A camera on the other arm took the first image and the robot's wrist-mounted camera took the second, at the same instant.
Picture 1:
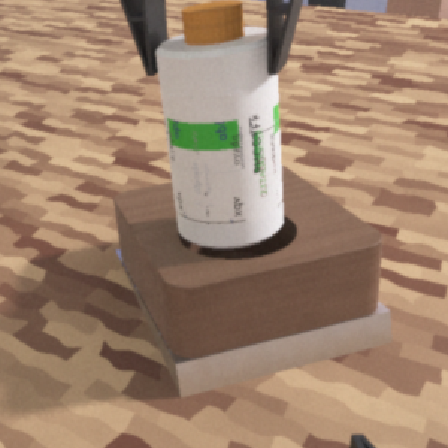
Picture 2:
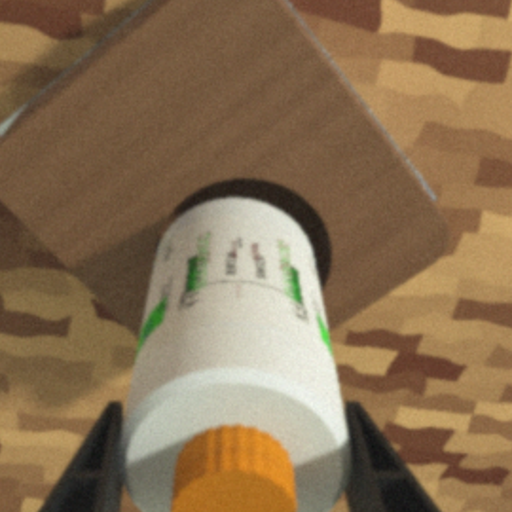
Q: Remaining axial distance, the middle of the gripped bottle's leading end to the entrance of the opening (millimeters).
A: 2.8 mm
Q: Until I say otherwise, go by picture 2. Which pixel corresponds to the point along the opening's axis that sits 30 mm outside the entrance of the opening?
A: (248, 313)
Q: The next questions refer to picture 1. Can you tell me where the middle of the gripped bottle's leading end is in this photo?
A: (230, 226)
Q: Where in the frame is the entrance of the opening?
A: (237, 231)
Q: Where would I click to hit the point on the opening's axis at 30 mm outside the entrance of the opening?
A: (234, 168)
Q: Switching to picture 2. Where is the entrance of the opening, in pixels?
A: (243, 260)
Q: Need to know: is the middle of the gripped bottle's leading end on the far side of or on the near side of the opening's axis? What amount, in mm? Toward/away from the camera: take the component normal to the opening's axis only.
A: far side, 0.7 mm
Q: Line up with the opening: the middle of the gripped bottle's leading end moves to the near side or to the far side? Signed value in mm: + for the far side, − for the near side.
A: -0.7
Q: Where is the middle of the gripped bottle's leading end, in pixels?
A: (234, 267)
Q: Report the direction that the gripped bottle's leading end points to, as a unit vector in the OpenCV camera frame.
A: [0.03, -0.40, 0.92]
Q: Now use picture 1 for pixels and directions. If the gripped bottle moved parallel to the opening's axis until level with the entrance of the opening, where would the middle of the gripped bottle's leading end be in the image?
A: (230, 231)
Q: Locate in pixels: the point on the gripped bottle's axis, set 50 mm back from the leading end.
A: (221, 117)
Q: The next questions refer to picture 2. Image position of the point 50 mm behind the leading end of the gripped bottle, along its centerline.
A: (234, 371)
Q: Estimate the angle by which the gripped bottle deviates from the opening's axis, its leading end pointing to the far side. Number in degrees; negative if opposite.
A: -1
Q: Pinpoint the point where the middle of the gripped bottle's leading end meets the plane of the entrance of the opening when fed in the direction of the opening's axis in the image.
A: (234, 262)
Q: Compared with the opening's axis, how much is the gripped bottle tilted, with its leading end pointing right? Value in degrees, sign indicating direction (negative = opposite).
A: 2
